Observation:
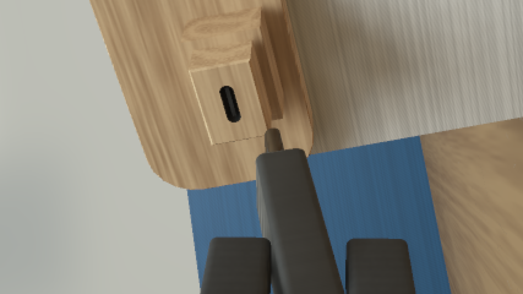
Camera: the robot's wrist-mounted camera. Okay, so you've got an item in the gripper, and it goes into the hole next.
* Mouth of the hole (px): [230, 104]
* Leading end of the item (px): [272, 145]
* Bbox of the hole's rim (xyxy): [219, 85, 240, 122]
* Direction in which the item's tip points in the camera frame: [-0.21, -0.54, 0.81]
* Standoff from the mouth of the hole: 22 mm
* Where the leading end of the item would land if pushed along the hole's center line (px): [274, 73]
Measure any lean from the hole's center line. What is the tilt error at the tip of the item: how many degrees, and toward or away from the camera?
8.0° toward the camera
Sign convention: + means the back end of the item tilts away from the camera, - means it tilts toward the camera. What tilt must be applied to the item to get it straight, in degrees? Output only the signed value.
-8.0
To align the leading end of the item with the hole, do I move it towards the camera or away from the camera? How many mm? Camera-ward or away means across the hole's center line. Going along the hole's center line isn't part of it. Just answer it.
Away, 8 mm
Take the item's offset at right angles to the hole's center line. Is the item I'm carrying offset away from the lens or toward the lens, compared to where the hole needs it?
It's offset toward the lens.
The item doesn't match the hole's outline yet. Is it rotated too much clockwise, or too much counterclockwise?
It's rotated too much clockwise.
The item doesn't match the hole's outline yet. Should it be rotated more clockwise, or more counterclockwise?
It should be rotated more counterclockwise.
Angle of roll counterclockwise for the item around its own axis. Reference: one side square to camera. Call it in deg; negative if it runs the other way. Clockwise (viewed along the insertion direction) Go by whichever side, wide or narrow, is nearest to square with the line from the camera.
-8.9
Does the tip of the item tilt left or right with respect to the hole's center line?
Left
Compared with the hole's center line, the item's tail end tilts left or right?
Right
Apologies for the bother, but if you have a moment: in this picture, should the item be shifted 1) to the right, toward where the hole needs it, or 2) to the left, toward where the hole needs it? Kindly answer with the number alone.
2
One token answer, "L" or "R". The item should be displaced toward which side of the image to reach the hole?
L
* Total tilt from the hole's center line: 14.1 degrees
